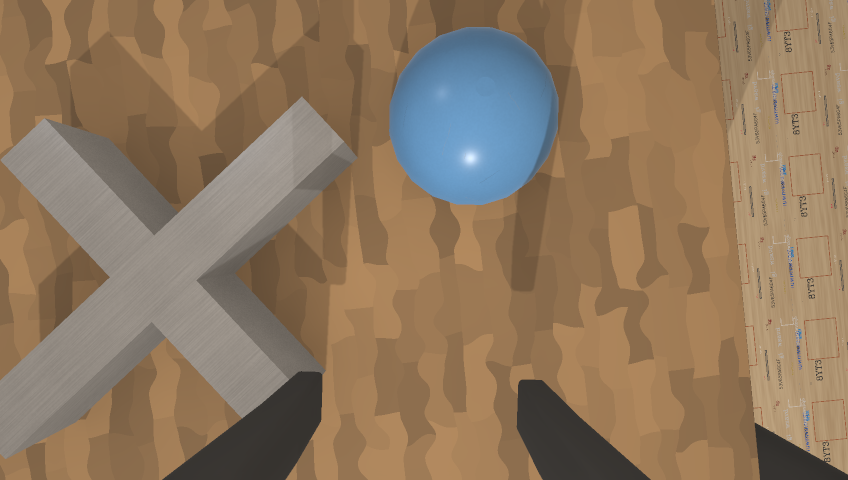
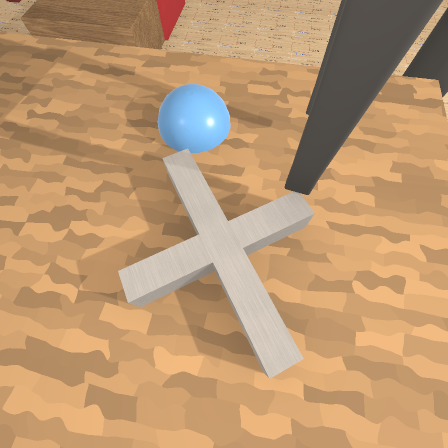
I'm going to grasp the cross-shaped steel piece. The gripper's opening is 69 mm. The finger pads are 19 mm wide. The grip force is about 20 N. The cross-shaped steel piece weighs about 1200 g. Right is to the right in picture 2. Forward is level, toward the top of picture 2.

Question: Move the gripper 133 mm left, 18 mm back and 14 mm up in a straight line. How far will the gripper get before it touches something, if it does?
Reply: All the way
